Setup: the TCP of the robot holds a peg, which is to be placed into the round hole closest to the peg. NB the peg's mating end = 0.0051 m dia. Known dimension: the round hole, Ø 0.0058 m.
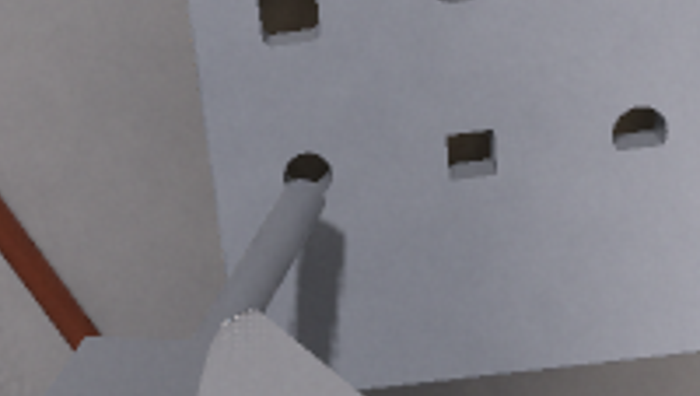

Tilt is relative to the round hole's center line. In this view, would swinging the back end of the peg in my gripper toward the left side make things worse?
Yes
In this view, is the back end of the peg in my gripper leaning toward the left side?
Yes
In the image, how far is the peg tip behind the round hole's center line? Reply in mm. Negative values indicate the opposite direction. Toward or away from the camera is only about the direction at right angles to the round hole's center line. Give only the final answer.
-1
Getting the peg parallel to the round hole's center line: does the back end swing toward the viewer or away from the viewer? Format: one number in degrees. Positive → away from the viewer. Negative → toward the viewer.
-12
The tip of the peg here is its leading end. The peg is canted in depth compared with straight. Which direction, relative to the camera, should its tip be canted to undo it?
Away from the camera
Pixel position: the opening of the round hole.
[308, 176]
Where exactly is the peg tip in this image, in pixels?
[305, 196]
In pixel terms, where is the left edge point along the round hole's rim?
[283, 178]
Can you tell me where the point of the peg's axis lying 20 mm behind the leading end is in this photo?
[249, 289]
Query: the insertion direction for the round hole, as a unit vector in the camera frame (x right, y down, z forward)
[0.08, -0.42, 0.90]
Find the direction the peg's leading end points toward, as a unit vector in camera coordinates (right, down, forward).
[0.37, -0.59, 0.72]
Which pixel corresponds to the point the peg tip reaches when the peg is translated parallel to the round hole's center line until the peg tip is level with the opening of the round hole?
[303, 170]
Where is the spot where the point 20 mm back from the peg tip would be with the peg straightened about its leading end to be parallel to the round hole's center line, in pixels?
[308, 254]
